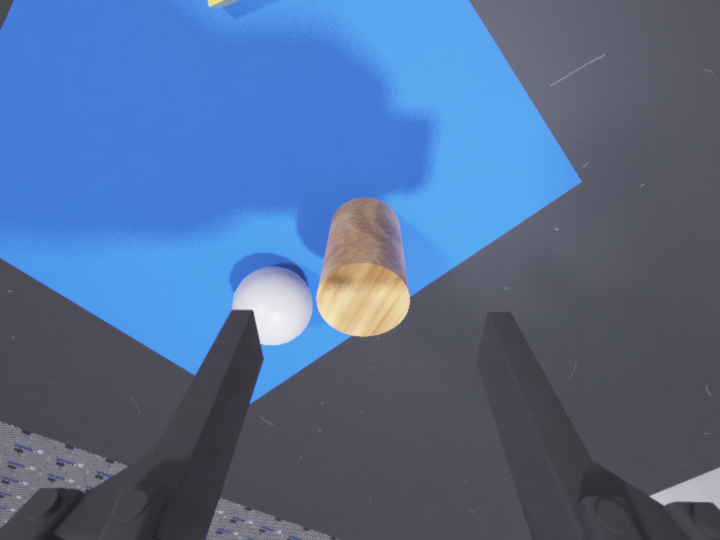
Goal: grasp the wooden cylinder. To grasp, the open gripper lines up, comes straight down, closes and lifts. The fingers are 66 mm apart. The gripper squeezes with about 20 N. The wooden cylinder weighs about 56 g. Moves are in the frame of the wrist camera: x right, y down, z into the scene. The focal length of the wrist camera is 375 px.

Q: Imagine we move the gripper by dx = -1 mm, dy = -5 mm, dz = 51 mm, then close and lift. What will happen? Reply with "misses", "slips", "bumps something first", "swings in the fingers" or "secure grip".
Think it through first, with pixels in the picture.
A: Open fingertips: (288, 302) and (441, 304)
Their height above the table: 73 mm
Way in: clear.
Between the pads: nothing. They close 4 mm short of it.
Answer: misses

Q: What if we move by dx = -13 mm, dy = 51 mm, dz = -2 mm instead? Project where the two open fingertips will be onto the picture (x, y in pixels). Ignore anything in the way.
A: (212, 509) and (438, 514)

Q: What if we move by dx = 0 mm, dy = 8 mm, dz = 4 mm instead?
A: (262, 360) and (477, 362)

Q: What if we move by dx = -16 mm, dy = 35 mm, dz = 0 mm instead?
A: (206, 454) and (428, 458)

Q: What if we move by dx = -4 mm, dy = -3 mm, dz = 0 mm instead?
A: (244, 327) and (466, 330)

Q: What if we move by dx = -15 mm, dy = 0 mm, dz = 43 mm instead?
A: (251, 317) and (411, 319)

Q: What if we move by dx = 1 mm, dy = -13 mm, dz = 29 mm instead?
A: (281, 289) and (458, 290)

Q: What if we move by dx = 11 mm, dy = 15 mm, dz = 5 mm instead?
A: (297, 381) and (511, 384)

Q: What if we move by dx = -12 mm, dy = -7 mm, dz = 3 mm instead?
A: (222, 312) and (438, 314)
